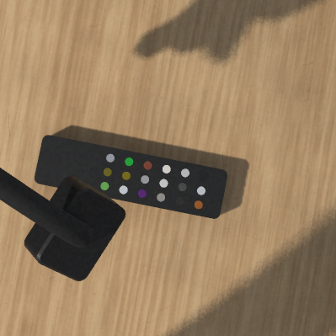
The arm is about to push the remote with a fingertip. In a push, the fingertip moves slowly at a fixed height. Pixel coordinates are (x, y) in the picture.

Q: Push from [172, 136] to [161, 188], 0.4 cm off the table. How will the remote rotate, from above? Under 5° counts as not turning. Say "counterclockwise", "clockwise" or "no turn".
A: clockwise
